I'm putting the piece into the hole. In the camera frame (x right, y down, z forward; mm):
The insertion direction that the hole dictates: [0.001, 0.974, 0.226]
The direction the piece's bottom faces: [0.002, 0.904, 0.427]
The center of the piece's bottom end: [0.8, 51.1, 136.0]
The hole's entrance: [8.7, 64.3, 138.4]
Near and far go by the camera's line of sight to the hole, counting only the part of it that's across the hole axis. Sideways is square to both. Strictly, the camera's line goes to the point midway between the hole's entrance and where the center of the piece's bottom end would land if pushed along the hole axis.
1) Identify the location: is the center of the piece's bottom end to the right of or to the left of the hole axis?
left

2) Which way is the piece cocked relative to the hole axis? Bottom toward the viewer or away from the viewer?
away

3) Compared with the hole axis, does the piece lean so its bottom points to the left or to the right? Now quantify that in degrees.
left, 0.4 degrees
